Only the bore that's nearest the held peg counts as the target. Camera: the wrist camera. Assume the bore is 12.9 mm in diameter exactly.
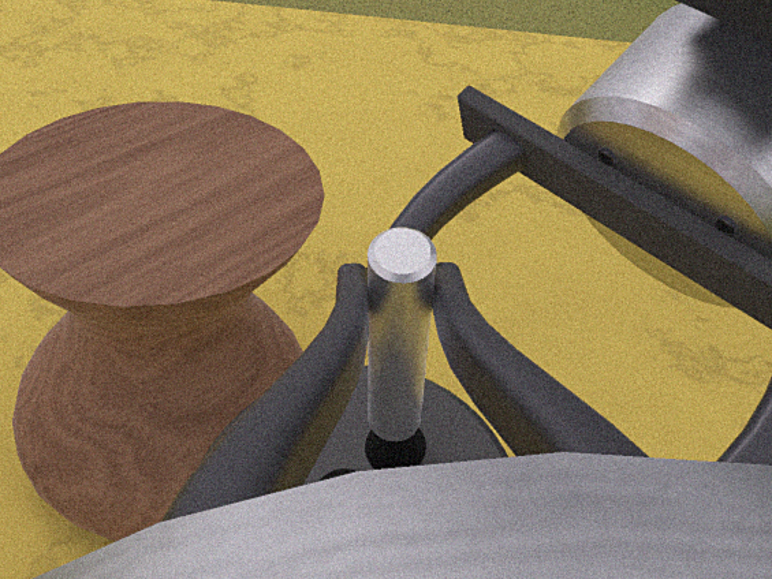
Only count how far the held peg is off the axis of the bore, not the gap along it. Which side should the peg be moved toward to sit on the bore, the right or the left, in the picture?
left
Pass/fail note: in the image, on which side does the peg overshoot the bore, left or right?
Right
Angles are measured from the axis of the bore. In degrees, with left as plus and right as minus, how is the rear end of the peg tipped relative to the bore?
-5.3°
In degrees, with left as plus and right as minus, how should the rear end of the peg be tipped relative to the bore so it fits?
+5.3°
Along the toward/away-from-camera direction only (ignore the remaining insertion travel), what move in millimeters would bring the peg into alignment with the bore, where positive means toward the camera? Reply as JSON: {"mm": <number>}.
{"mm": 3.3}
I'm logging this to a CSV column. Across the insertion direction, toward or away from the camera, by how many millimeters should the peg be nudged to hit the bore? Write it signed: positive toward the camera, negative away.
3.3
